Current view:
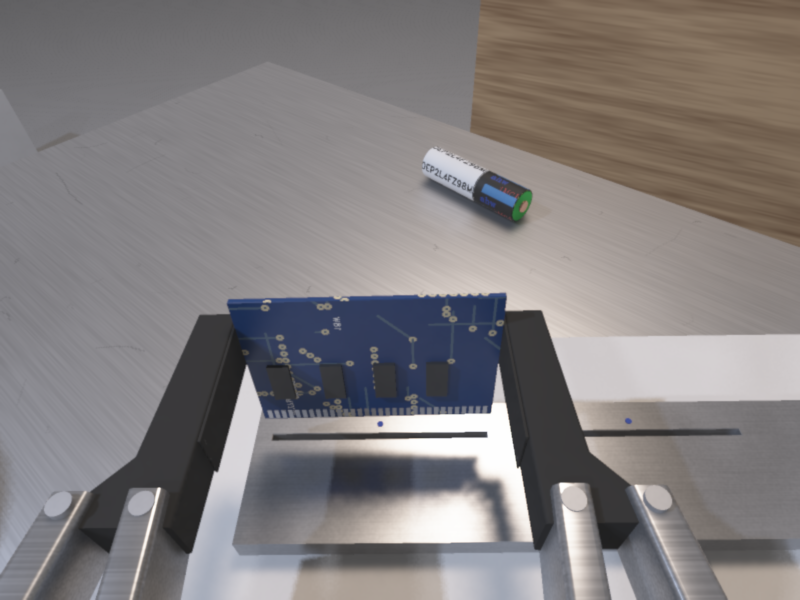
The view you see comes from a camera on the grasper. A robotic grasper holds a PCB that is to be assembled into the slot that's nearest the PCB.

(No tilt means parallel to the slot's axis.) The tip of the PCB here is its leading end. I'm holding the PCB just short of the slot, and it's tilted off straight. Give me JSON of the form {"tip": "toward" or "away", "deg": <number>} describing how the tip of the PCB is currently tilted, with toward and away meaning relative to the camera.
{"tip": "toward", "deg": 5}
